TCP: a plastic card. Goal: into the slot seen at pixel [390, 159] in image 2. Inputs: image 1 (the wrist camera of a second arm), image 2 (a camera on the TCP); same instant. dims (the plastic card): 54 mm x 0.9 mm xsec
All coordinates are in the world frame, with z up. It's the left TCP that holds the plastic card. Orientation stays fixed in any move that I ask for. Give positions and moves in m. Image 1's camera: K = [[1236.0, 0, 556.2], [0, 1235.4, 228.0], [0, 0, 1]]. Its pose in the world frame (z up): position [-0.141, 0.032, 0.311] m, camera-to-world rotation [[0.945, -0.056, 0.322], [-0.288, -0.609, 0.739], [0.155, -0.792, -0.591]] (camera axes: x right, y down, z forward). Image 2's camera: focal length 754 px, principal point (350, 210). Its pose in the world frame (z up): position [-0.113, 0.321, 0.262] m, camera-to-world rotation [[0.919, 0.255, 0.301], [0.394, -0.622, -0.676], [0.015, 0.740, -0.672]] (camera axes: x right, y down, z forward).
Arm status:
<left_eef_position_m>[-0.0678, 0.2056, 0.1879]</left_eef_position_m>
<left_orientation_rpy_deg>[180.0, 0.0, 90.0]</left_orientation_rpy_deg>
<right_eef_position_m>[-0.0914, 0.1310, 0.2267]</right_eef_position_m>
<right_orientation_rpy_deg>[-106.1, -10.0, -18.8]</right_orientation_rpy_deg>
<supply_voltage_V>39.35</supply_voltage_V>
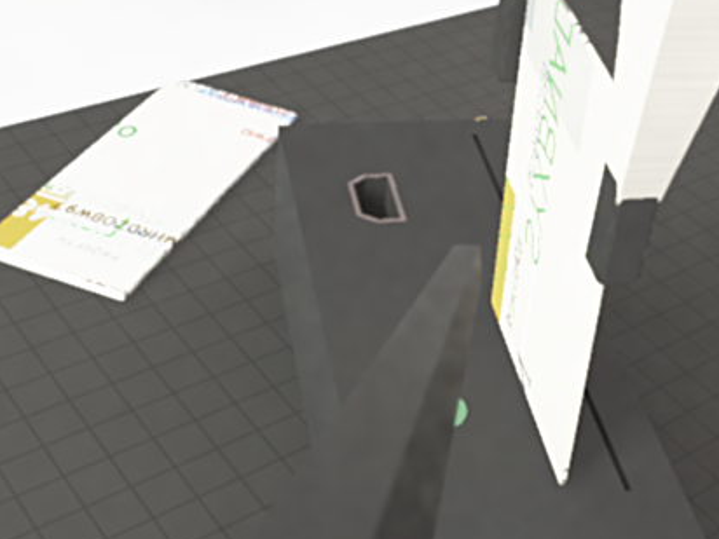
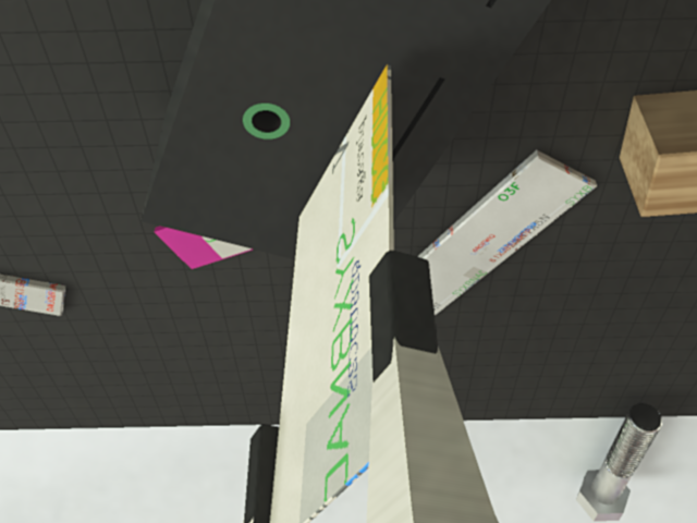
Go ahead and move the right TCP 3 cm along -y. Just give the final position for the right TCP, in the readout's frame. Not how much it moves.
[-0.0914, 0.1010, 0.2267]
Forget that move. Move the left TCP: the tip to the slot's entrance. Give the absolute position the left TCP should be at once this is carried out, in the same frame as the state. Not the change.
[-0.0539, 0.2045, 0.1849]
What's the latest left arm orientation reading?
[180.0, 0.0, 90.0]
